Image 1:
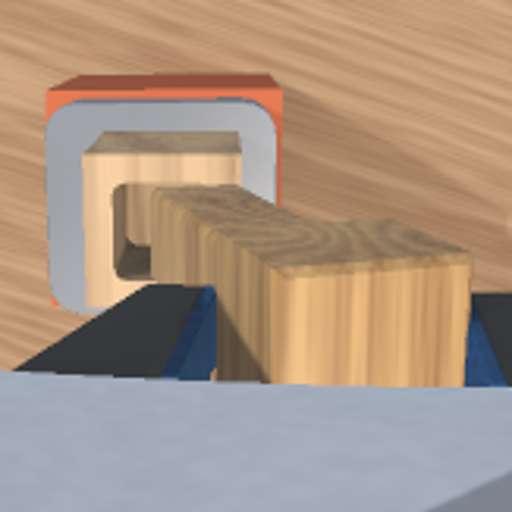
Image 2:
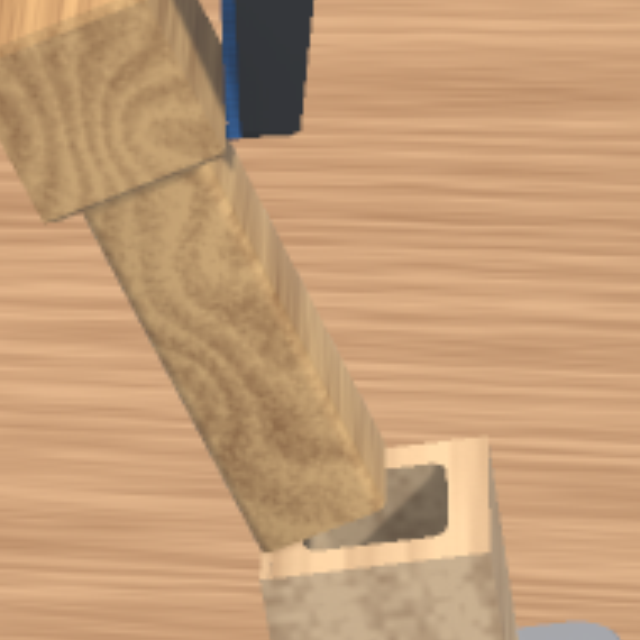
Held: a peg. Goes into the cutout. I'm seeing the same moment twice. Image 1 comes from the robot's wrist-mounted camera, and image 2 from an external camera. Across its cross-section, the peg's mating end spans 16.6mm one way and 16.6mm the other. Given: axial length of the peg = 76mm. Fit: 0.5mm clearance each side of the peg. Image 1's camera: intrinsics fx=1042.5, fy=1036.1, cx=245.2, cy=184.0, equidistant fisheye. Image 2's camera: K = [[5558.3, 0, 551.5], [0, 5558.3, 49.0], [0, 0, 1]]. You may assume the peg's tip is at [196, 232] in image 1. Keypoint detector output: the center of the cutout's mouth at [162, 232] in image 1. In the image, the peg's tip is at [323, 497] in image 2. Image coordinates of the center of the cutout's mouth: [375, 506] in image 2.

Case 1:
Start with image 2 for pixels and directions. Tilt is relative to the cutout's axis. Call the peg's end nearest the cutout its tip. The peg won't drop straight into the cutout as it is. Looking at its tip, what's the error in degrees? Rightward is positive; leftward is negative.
+15.9°

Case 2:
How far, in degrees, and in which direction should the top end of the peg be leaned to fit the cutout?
15.9° to the right

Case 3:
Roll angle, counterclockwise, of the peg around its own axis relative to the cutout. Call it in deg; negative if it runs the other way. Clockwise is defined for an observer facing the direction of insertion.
-0.2
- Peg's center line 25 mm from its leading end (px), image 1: [238, 264]
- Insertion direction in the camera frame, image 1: [-0.02, -0.16, 0.99]
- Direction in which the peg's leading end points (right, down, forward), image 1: [-0.30, -0.15, 0.94]
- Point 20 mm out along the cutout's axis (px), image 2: [352, 365]
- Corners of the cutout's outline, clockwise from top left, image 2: [305, 478], [447, 461], [447, 535], [302, 552]
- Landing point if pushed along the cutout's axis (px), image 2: [326, 514]
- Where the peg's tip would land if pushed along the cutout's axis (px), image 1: [196, 229]
